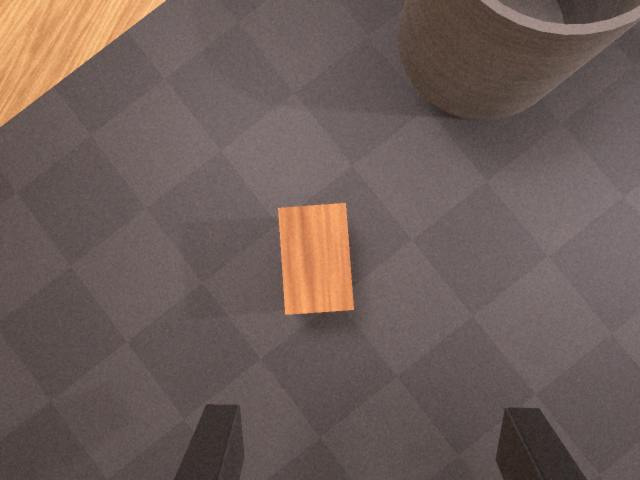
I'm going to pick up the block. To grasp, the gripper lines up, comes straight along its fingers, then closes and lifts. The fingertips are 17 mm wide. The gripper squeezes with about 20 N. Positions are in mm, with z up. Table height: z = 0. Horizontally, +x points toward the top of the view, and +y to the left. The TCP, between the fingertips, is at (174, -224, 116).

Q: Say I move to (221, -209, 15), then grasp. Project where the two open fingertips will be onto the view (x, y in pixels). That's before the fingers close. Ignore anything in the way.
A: (252, 251) and (385, 251)

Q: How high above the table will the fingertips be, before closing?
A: 15 mm

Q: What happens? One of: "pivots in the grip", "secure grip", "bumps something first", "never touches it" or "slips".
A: secure grip

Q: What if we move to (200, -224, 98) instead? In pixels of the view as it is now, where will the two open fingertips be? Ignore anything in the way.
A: (255, 314) and (474, 316)

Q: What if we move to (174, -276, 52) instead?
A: (408, 371) and (573, 373)

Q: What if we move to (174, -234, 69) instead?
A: (297, 382) and (478, 383)

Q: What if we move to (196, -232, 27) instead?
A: (299, 307) and (442, 308)

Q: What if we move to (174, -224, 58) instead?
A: (272, 374) and (441, 376)

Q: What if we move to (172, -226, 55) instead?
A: (280, 377) and (446, 378)

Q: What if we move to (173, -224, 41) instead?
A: (277, 366) and (431, 368)
